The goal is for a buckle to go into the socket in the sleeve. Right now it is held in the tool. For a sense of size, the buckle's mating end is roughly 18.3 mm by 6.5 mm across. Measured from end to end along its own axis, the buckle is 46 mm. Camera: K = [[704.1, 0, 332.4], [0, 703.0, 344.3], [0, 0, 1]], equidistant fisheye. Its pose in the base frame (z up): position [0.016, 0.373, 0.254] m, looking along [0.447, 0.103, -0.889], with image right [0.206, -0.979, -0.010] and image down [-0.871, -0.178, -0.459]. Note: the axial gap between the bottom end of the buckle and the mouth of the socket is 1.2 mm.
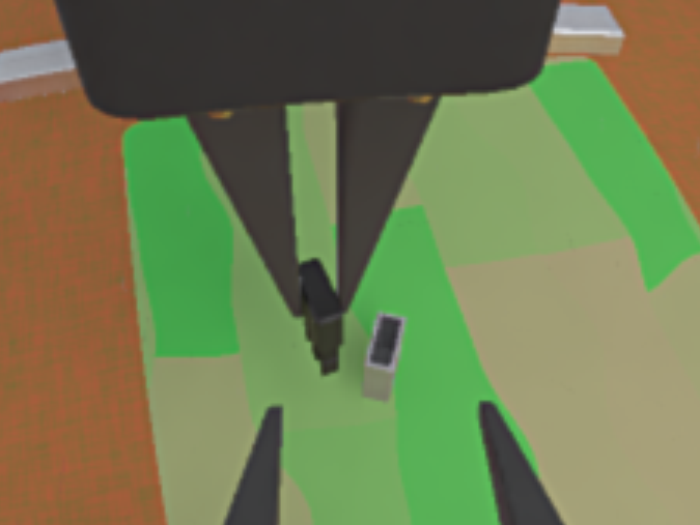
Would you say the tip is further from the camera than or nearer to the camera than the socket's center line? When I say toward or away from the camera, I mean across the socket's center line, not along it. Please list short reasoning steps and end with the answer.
Tip at x=322, y=354, socket at x=385, y=340
Gap along the axis ≈ 1.2 mm
Pushed straight in, it lands at x=322, y=355
Its miss has a component of 17.5 px nearer to the camera
Scale that way ≈ 2.48 px/mm
Offset = 17.5 / 2.48 = 7.1 mm
So: nearer
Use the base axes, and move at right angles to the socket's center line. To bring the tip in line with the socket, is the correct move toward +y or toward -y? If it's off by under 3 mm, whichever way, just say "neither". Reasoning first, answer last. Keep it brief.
Move to the right ≈ 22.5 mm, along [0.16, -0.99, 0.00]
Move further from the camera ≈ 7.0 mm, along [0.99, 0.16, 0.00]
y: 22.5 × -0.99 + 7.0 × 0.16 = -21.2 mm
So: -y
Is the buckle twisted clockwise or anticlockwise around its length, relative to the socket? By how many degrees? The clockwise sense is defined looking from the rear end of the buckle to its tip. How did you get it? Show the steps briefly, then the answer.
Across its tip, its midline runs from x=313, y=357 to x=330, y=351
Matched to the socket, that would run from x=313, y=352 to x=331, y=356
So it's rolled about 36° anticlockwise
So: 36° anticlockwise
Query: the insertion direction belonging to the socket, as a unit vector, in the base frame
[0.00, 0.00, -1.00]
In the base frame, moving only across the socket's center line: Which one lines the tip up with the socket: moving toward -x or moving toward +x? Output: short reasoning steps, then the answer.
Move to the right ≈ 22.5 mm, along [0.16, -0.99, 0.00]
Move further from the camera ≈ 7.0 mm, along [0.99, 0.16, 0.00]
x: 22.5 × 0.16 + 7.0 × 0.99 = 10.5 mm
So: +x
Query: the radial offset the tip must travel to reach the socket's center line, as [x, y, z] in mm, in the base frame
[10.6, -21.1, 0.0]
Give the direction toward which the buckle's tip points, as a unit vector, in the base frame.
[0.03, 0.00, -1.00]
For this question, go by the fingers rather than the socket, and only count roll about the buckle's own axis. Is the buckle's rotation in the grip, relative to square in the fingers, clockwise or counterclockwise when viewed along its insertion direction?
Counterclockwise
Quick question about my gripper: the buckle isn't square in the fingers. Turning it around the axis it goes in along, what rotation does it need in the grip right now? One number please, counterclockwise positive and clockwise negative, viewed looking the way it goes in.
-16°
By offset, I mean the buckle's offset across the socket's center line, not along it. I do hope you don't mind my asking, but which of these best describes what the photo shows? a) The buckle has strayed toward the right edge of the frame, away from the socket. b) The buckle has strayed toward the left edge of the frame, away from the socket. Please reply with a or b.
b
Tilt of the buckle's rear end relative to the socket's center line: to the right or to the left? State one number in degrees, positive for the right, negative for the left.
0
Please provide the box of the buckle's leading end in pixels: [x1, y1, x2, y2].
[305, 331, 339, 377]
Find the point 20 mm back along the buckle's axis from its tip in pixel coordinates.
x=320, y=328
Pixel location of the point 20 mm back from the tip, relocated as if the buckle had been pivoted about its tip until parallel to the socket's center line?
x=320, y=327
